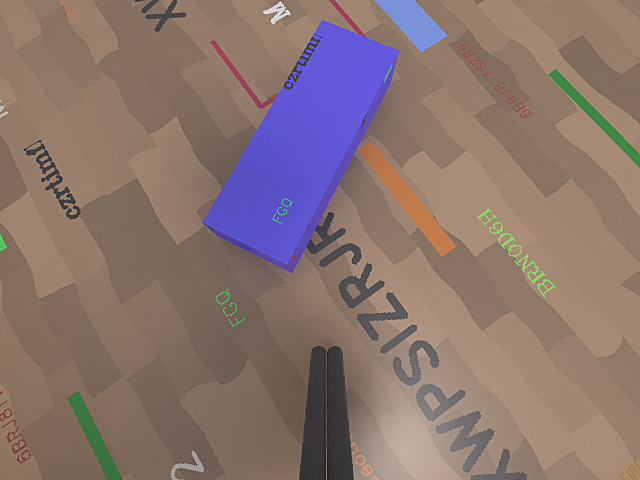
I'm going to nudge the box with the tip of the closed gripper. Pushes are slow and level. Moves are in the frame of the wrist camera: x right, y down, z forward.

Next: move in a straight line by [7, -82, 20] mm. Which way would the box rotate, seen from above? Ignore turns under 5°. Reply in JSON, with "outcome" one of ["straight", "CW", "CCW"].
{"outcome": "straight"}
